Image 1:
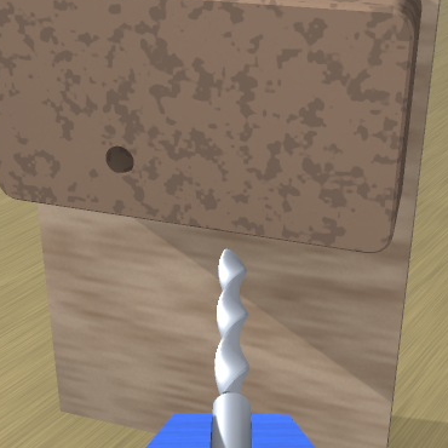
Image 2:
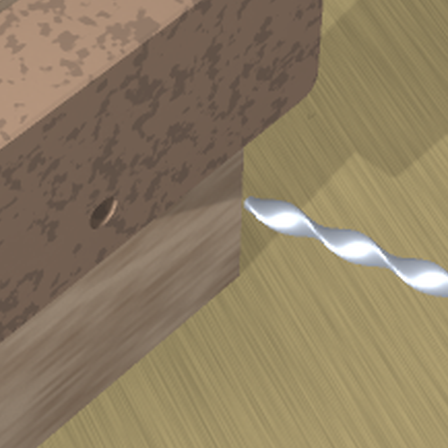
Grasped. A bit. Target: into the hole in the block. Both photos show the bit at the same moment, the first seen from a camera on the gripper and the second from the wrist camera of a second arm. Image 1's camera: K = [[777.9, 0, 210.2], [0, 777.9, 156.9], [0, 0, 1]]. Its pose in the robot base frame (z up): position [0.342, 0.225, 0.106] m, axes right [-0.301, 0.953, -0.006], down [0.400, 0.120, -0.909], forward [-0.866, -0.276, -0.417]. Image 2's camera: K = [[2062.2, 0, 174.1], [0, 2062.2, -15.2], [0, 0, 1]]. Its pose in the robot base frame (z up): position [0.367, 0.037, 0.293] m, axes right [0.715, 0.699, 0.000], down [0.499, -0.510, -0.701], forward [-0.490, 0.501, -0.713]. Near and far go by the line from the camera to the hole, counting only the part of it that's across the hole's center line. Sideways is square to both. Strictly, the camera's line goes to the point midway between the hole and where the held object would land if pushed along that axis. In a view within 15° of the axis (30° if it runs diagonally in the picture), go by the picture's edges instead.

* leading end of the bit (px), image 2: [249, 202]
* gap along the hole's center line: 8 mm
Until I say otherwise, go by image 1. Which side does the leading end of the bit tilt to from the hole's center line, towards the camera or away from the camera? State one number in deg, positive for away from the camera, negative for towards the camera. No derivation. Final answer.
9
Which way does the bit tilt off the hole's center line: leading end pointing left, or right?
left
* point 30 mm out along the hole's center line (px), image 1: [40, 239]
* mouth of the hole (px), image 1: [119, 160]
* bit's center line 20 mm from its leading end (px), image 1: [232, 329]
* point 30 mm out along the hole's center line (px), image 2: [247, 327]
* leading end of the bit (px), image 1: [233, 259]
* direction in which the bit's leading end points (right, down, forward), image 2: [-0.88, -0.34, 0.34]
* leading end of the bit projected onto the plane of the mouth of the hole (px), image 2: [212, 174]
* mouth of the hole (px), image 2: [103, 213]
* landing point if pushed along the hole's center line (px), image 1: [245, 236]
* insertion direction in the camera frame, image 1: [0.30, -0.40, 0.87]
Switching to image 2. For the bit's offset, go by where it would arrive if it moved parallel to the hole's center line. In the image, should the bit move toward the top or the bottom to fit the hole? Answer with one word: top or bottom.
bottom
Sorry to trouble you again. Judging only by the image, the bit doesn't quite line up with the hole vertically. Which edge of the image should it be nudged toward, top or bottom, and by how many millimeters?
Bottom, 15 mm
